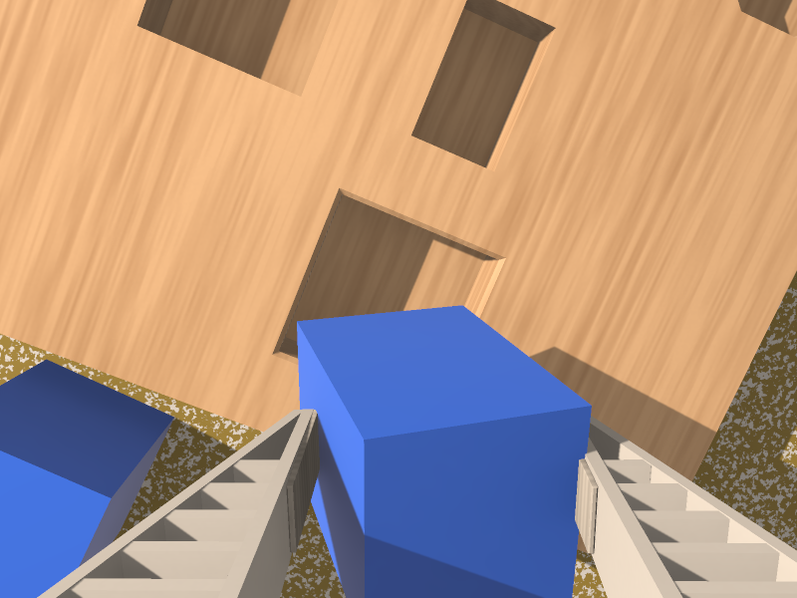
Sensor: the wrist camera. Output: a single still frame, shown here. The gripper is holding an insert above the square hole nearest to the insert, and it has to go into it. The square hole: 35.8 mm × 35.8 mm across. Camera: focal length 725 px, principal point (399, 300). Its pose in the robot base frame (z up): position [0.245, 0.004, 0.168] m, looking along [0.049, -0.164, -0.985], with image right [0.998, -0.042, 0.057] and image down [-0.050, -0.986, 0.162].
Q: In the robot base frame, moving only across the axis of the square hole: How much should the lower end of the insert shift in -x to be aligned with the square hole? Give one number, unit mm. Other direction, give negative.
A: -2.5
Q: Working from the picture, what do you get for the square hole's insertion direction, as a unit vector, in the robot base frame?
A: [0.00, 0.00, -1.00]
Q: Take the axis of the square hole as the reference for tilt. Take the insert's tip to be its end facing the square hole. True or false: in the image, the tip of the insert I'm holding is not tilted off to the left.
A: False
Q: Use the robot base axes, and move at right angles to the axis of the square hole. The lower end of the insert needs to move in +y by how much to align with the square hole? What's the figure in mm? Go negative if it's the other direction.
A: 13.6
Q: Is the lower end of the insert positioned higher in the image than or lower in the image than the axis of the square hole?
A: lower
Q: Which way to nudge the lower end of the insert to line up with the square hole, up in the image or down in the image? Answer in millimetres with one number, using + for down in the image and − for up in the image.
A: -13.7
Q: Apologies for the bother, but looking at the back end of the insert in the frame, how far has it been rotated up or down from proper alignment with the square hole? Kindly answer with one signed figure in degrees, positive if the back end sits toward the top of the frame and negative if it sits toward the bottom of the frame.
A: -8°
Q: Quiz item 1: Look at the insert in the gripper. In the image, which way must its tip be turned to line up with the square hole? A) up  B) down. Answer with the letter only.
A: B
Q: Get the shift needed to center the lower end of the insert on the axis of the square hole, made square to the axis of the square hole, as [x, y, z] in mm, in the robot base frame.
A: [2.5, 13.6, 0.0]
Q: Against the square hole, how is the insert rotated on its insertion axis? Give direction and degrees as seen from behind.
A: Anticlockwise 24°
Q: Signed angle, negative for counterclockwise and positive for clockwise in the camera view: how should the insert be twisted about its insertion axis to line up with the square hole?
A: 24°
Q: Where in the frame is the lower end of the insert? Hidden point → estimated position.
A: (382, 391)
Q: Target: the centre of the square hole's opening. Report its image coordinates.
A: (388, 306)
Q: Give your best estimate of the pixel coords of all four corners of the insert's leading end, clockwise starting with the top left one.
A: (296, 321), (462, 305), (457, 453), (302, 478)
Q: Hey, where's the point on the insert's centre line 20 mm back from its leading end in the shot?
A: (417, 441)
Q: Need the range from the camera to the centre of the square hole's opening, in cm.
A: 15.3 cm
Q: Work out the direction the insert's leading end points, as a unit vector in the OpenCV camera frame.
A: [-0.31, -0.30, 0.90]
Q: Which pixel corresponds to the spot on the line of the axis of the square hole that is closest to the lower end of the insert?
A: (392, 321)
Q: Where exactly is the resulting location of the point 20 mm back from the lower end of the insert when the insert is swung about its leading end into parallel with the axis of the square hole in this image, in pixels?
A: (386, 426)
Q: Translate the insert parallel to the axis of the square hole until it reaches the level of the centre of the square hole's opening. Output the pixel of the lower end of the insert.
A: (379, 369)
